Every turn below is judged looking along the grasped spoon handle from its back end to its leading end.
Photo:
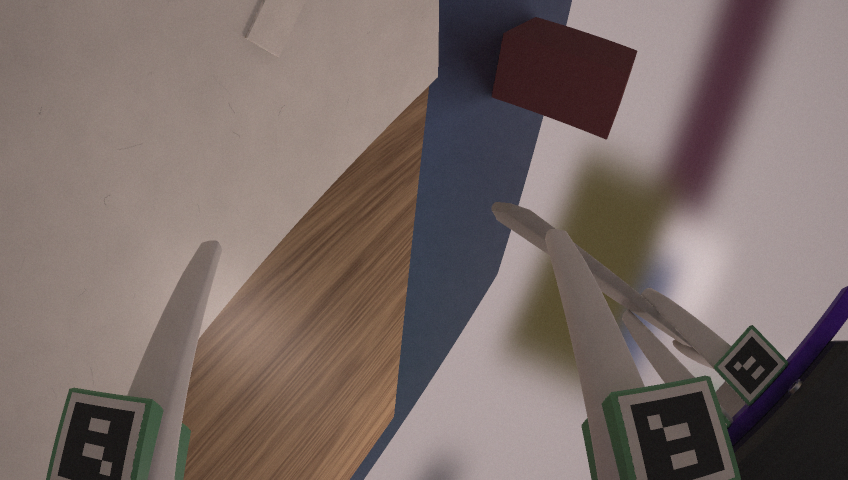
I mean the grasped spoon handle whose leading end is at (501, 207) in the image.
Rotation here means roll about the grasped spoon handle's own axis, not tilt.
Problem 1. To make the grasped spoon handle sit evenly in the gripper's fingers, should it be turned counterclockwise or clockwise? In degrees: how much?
Counterclockwise, 24.8°
